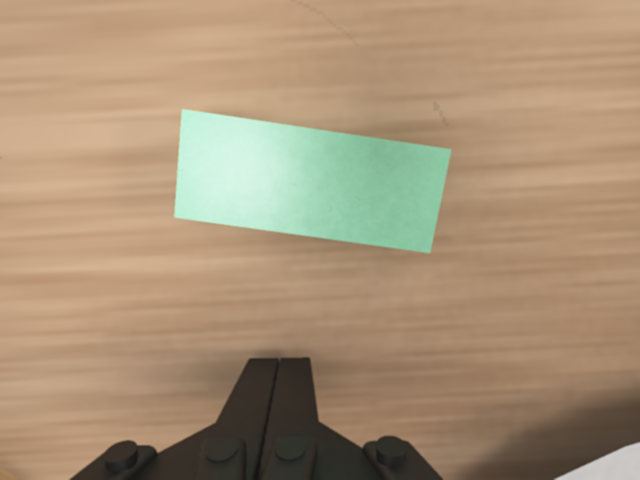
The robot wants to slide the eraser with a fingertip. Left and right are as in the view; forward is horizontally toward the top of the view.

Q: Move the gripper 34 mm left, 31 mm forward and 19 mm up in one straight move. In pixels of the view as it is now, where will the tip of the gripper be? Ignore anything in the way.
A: (68, 285)

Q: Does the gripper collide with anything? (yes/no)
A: no
